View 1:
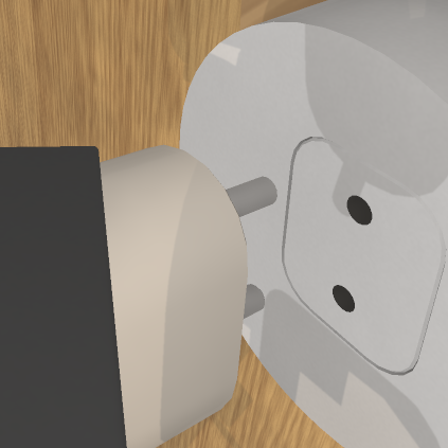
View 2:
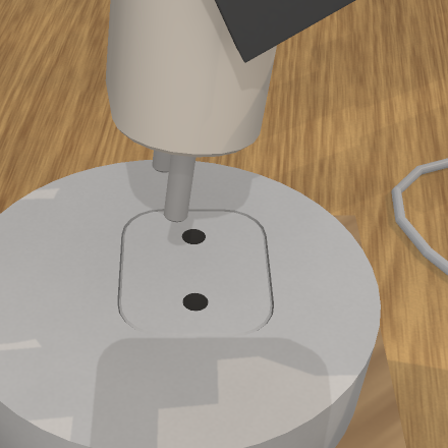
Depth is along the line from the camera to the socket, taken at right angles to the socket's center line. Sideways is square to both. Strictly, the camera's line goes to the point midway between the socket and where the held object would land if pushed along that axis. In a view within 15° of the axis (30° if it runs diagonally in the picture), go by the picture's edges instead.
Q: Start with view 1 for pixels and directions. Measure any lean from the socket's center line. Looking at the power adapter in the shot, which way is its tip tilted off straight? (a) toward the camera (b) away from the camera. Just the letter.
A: b
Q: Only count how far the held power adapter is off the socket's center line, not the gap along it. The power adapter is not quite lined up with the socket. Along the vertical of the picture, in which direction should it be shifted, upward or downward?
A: Downward
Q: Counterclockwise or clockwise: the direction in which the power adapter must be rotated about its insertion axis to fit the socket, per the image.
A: clockwise
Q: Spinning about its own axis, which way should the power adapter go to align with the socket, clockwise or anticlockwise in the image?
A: It should go clockwise.
